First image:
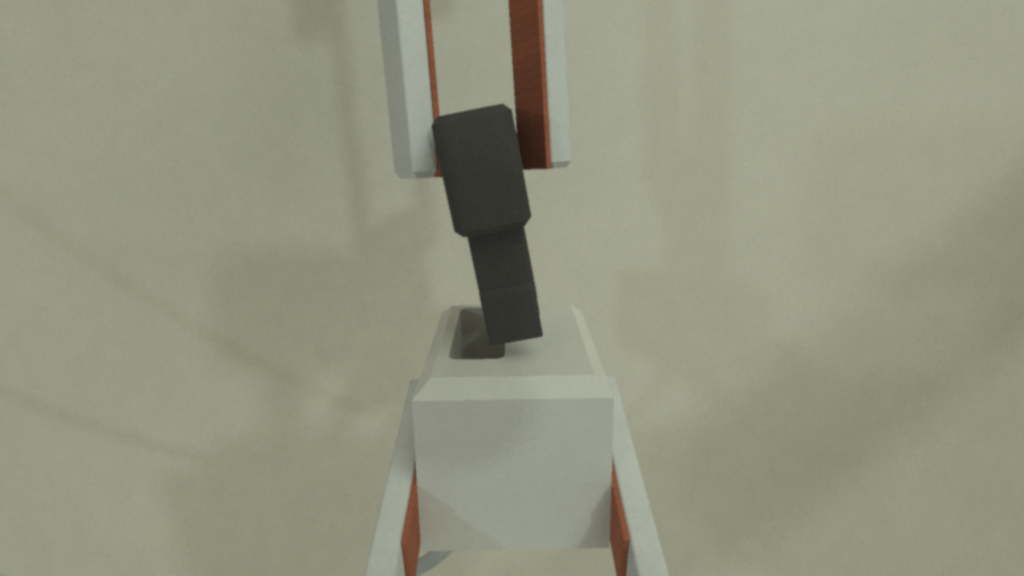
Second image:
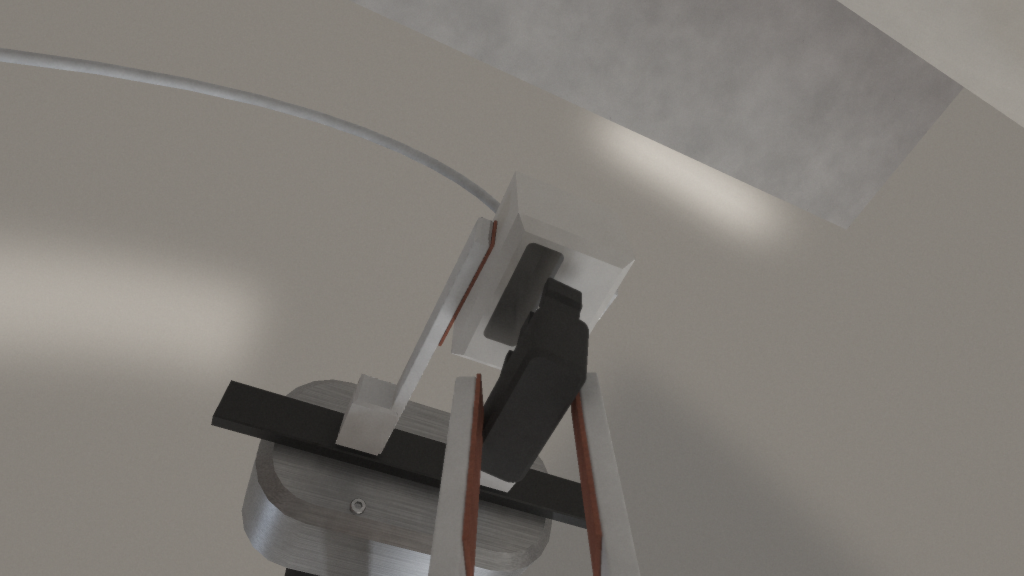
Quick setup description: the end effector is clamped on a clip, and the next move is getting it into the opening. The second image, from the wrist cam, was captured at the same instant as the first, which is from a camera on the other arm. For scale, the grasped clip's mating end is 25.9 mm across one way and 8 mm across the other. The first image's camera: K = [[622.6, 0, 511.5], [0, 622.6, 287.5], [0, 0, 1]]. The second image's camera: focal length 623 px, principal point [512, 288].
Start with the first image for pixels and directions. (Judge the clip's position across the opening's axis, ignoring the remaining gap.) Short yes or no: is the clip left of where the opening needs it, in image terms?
No
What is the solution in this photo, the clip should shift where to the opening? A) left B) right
A
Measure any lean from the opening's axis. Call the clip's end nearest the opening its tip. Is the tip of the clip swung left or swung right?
It's swung right.
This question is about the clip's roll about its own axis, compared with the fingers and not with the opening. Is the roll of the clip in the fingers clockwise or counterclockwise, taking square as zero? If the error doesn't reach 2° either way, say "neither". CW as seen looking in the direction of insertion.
clockwise
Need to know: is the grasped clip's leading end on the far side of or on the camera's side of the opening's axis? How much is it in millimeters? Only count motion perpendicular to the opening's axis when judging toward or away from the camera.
3.5 mm to the camera's side
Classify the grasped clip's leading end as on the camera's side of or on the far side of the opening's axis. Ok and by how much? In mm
3.5 mm to the camera's side
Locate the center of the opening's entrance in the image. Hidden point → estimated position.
[480, 330]
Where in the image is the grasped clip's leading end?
[516, 317]
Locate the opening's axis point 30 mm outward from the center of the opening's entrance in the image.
[474, 151]
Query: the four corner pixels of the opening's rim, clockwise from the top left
[460, 308], [505, 307], [504, 358], [447, 359]
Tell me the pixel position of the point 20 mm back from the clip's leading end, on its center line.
[492, 197]
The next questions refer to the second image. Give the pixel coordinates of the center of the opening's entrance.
[522, 297]
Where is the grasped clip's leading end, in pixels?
[542, 326]
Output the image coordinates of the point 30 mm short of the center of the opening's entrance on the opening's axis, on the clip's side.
[528, 385]
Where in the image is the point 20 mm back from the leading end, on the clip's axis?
[532, 378]
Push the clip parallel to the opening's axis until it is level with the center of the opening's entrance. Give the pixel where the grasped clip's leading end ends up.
[541, 317]
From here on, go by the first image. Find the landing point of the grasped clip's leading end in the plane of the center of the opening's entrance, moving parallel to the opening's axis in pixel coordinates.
[516, 336]
